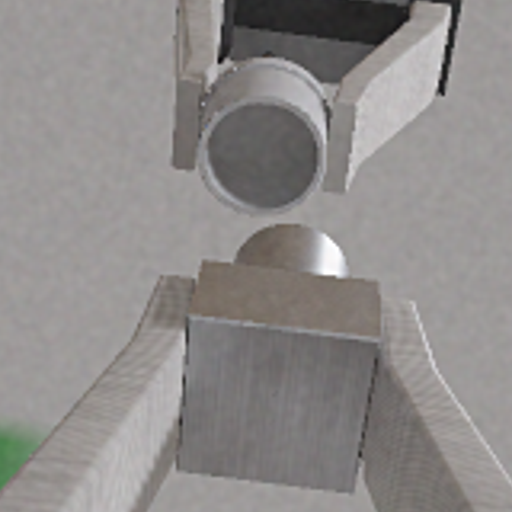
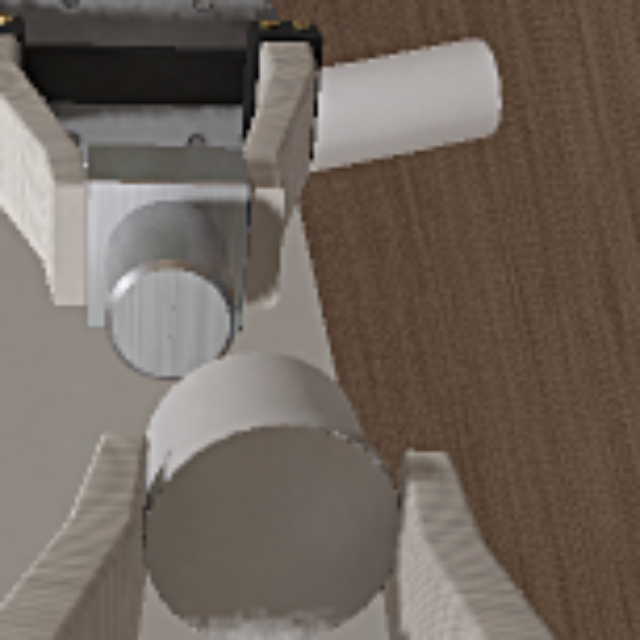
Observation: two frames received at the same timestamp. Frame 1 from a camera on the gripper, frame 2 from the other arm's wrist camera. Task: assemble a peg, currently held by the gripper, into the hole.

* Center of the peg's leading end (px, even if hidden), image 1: [289, 273]
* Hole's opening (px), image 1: [261, 157]
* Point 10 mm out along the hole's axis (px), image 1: [260, 173]
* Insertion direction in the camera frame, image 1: [0.06, -0.50, 0.86]
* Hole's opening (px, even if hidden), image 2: [252, 449]
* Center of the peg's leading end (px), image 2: [171, 324]
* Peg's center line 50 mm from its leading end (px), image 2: [163, 219]
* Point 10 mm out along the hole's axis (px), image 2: [244, 417]
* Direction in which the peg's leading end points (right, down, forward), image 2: [0.05, 0.55, -0.83]
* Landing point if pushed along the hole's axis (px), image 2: [196, 470]
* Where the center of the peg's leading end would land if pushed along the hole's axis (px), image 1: [292, 174]
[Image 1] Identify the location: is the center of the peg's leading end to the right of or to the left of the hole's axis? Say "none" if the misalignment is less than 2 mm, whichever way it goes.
Right
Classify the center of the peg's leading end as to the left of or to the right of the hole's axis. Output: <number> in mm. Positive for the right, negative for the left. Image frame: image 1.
7.7
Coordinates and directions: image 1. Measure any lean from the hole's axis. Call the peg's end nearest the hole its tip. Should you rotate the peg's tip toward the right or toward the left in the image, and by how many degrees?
Toward the left, 2.2°
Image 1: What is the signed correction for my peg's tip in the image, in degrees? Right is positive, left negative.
-2.2°
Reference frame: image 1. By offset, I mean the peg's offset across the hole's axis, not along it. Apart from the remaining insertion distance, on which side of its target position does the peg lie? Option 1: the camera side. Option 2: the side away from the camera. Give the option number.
2
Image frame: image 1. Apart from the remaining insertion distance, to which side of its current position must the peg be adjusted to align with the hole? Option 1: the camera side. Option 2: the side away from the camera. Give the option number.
1
